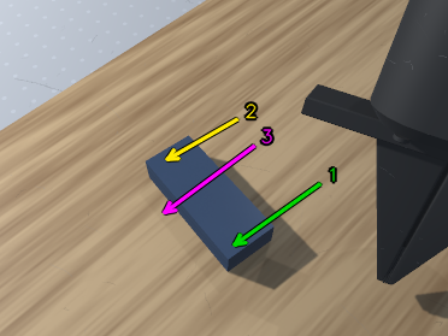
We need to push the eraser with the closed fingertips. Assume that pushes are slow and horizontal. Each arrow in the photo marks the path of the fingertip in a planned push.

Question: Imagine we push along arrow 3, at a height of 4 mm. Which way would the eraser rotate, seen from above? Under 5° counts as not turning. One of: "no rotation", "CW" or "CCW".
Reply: CCW
